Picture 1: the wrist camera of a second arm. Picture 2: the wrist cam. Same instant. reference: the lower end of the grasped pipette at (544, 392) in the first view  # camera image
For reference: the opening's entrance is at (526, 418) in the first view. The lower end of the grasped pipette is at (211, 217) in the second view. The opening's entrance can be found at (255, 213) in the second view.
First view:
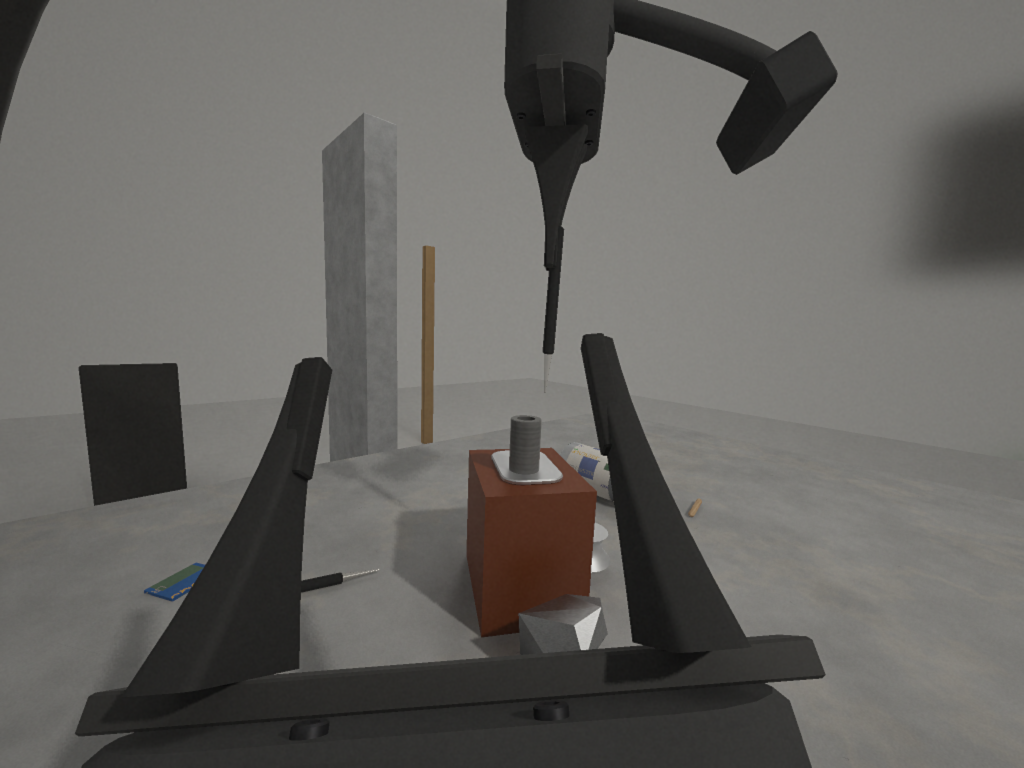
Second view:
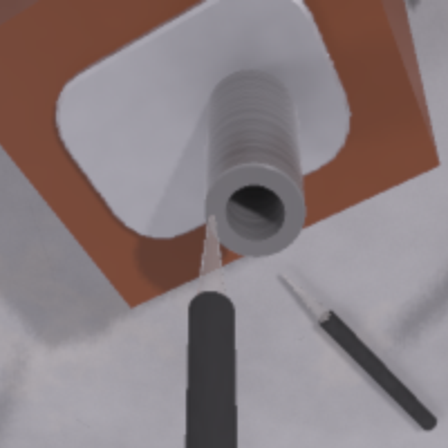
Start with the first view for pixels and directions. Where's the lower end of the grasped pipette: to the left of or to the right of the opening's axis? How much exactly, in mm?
right, 10.7 mm

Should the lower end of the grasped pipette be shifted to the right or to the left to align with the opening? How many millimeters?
left, 10.7 mm

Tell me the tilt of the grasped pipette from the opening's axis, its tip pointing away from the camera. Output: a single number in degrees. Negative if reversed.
1

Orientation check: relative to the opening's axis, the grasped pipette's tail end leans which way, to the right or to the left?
right

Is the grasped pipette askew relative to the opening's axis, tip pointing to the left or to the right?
left

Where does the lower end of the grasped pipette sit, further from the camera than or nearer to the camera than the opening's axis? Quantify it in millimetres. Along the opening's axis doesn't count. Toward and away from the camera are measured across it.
further, 5.3 mm
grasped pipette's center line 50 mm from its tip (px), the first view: (551, 310)
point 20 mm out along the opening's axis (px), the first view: (527, 385)
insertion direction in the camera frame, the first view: [-0.04, 0.99, 0.14]
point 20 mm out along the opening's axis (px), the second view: (257, 282)
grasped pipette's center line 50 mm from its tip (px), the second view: (211, 427)
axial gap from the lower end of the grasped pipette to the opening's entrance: 15.8 mm
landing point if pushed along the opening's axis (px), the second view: (212, 163)
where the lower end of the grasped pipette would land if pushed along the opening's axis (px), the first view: (543, 417)

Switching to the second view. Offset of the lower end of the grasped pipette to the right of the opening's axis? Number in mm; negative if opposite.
-7.7

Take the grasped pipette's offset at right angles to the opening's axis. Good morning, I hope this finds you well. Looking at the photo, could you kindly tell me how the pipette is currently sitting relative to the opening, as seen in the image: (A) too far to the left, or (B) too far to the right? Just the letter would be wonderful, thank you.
A
